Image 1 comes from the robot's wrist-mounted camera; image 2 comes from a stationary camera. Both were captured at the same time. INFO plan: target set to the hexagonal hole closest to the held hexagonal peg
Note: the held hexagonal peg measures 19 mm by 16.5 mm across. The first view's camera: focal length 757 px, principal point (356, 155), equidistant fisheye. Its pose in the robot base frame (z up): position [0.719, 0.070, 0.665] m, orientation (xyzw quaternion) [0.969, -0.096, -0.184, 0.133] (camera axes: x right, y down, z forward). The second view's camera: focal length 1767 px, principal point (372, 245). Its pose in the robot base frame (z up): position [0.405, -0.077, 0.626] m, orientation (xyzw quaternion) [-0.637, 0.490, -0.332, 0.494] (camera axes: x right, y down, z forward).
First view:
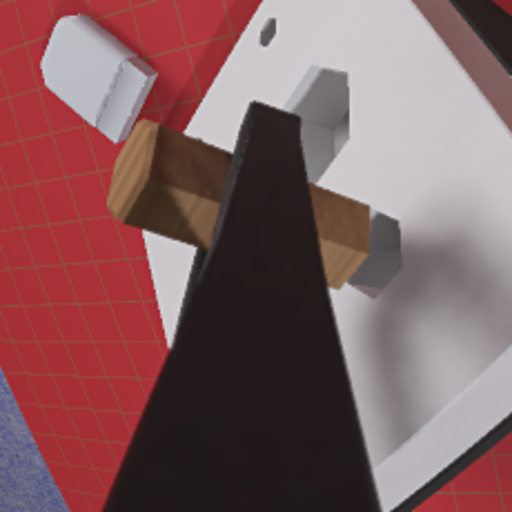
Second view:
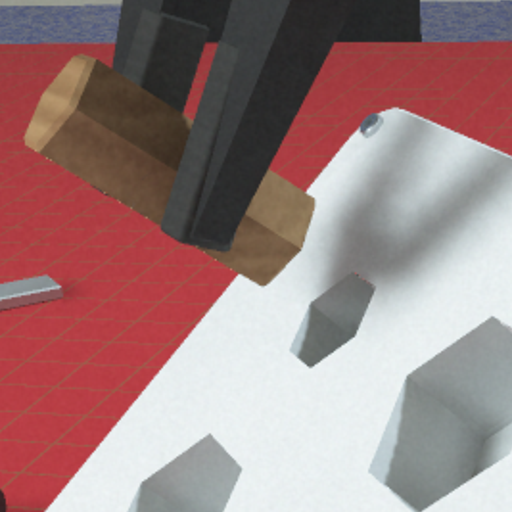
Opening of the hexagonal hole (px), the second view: (332, 319)
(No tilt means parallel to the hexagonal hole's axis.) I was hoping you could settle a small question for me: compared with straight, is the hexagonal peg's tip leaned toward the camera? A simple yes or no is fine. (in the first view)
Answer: Yes
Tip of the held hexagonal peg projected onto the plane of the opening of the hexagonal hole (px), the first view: (397, 253)
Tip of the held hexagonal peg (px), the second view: (283, 240)
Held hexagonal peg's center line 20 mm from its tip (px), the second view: (183, 178)
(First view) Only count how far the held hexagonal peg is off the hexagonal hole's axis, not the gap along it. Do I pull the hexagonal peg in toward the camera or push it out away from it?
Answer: Push it out away from the camera, 7.4 mm.
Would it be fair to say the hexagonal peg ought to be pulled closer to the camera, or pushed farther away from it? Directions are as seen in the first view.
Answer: pushed
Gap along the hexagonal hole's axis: 13.1 mm
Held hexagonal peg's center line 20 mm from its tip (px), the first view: (253, 212)
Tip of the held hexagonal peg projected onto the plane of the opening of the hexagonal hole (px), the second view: (337, 286)
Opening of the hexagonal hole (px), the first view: (372, 253)
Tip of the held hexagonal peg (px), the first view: (345, 243)
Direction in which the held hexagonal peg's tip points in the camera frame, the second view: [0.76, 0.49, 0.43]
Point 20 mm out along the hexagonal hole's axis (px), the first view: (292, 238)
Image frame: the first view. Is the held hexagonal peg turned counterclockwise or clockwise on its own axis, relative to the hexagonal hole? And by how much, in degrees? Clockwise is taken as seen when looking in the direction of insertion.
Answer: 3 degrees counterclockwise
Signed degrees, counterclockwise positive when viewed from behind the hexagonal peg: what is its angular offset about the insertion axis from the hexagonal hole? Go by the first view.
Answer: +3
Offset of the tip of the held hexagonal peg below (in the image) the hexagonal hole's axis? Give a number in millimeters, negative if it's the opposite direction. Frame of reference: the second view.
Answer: -4.7
